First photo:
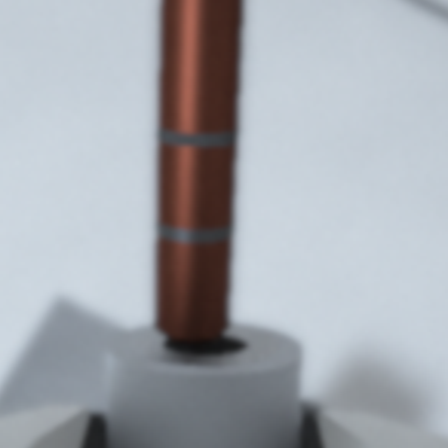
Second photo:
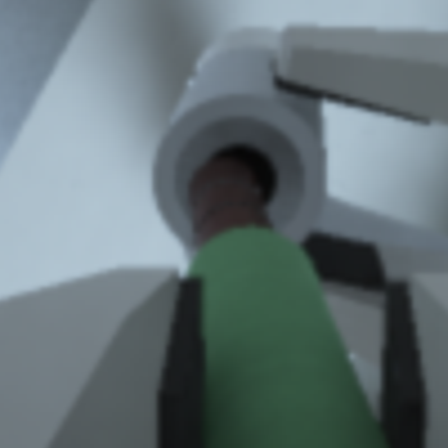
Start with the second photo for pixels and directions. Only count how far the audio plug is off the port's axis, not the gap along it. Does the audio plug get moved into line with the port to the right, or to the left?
right
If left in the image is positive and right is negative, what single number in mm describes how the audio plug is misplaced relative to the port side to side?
+1.6 mm
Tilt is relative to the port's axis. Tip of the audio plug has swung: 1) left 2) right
1
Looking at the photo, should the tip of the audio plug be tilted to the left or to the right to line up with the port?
To the right.
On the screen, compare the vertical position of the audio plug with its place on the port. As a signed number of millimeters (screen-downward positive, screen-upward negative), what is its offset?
+0.8 mm
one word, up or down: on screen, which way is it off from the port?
down
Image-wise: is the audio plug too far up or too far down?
Too far down
